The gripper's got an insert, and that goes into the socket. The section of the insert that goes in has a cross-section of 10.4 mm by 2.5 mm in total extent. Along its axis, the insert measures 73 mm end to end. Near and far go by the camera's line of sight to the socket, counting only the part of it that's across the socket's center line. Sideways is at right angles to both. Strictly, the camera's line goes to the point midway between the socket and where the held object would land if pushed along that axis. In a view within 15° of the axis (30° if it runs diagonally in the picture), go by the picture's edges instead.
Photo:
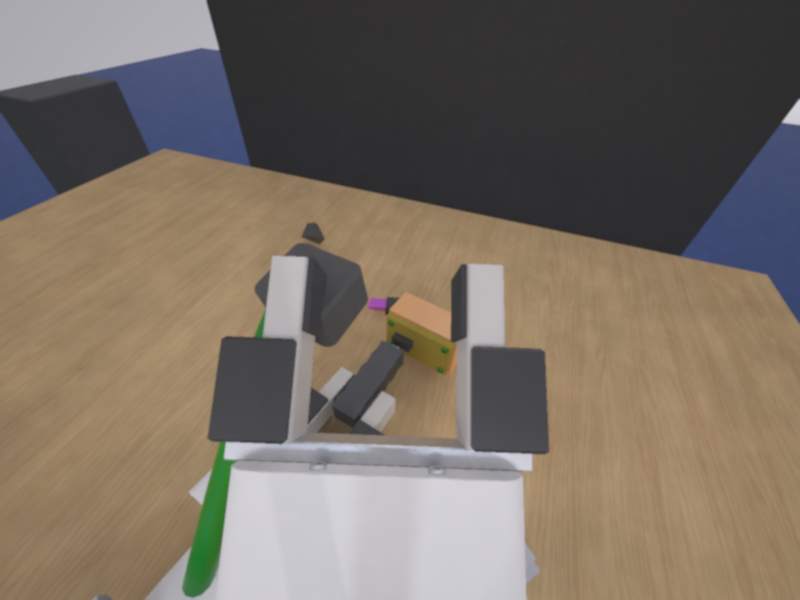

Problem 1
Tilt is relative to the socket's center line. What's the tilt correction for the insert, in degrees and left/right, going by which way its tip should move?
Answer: 2.6° right
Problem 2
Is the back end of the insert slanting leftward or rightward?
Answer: It slants rightward.
